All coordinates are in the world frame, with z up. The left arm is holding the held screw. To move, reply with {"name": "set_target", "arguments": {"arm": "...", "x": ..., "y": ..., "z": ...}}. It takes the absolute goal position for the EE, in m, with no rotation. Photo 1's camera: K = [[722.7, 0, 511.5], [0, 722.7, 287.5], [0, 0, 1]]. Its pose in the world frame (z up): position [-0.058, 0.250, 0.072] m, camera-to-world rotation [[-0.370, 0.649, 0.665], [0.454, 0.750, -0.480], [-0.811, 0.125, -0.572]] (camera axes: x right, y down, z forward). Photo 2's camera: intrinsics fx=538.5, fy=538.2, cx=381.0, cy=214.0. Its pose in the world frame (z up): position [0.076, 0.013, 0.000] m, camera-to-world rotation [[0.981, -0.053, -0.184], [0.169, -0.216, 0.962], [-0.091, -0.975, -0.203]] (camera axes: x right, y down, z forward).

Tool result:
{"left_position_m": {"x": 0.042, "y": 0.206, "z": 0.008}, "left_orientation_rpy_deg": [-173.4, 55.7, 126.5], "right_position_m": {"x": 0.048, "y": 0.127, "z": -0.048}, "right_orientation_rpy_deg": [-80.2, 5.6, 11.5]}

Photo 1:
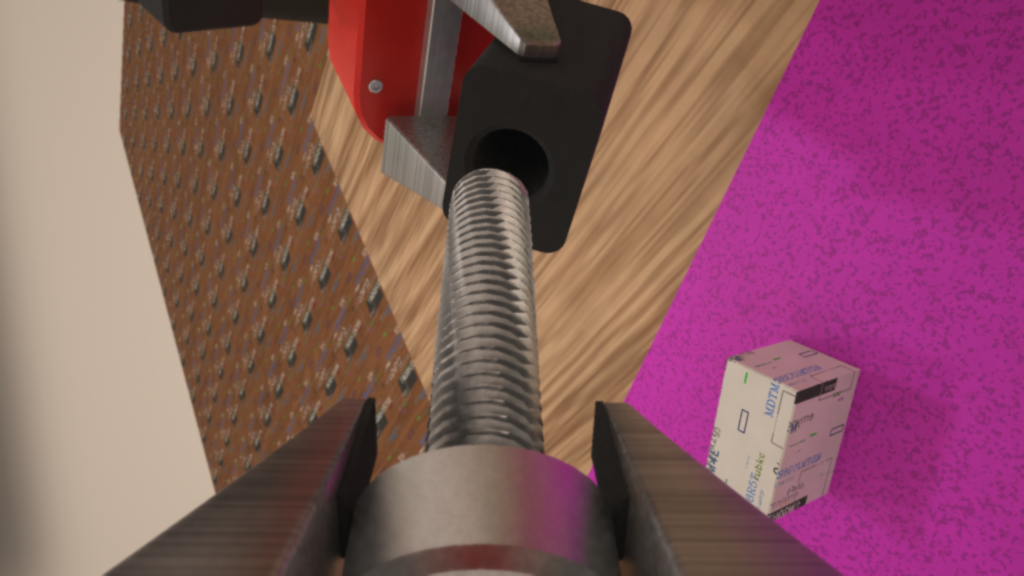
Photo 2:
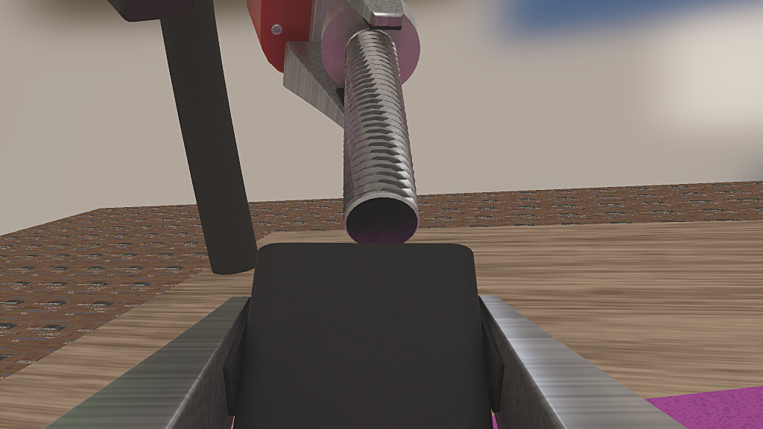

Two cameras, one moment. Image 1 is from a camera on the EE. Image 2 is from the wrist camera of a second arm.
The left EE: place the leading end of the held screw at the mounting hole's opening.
{"name": "set_target", "arguments": {"arm": "left", "x": 0.040, "y": 0.196, "z": -0.003}}
